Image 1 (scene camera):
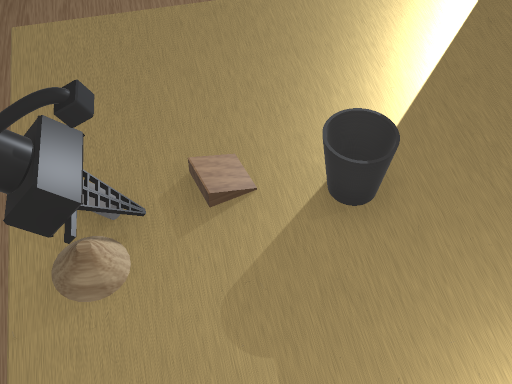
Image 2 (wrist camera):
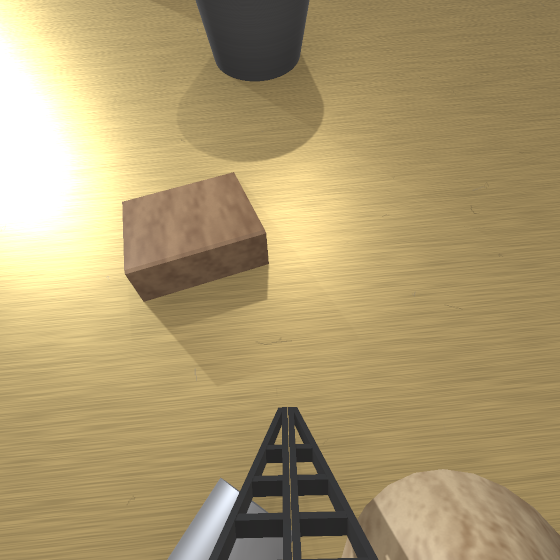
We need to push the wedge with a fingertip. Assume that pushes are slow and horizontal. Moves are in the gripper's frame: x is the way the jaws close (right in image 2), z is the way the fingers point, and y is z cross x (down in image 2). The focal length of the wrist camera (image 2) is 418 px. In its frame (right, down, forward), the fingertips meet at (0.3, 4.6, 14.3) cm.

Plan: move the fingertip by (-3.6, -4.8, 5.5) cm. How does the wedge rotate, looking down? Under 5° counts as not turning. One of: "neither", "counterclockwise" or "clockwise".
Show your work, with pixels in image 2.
The push goes from (287, 413) to (198, 242).
In image 2, it goes mostly up.
The center of mass is at (193, 235). Projected to the push's height, it's at (191, 228).
The push's line passes through the center of mass.
Pushing up, through the center of mass, slides it with almost no turn.
Answer: neither

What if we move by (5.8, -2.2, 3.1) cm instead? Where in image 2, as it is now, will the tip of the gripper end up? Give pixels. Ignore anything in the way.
(431, 312)

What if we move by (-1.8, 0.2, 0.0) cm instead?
(235, 418)

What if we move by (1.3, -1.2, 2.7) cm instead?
(317, 343)
